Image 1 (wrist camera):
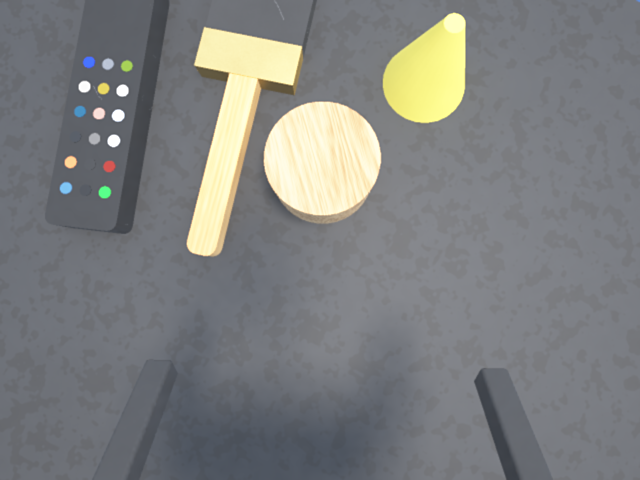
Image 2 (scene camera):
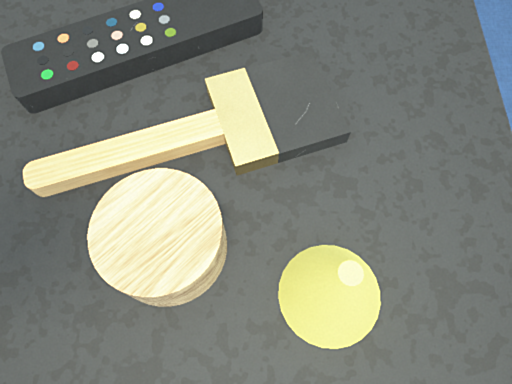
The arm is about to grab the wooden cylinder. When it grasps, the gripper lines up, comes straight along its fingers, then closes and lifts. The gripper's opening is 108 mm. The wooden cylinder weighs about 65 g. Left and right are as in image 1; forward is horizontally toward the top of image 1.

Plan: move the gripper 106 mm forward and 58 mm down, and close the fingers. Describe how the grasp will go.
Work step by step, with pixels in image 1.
Open fingertips: (226, 142) and (422, 145)
Their height above the table: 34 mm
Way in: clear.
The fingers overlap it by 5 mm from their tips.
Width at the pads: 62 mm
Once gripped, the pads press on it about 5° from head-on.
Weight: about 65 g
Center of mass: (322, 166)
The pads can hold that.
Answer: It's held firmly, and lifts cleanly.

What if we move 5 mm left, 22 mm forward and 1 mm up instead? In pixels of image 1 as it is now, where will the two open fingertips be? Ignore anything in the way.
(163, 304) and (461, 310)

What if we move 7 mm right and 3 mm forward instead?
(195, 358) and (496, 366)
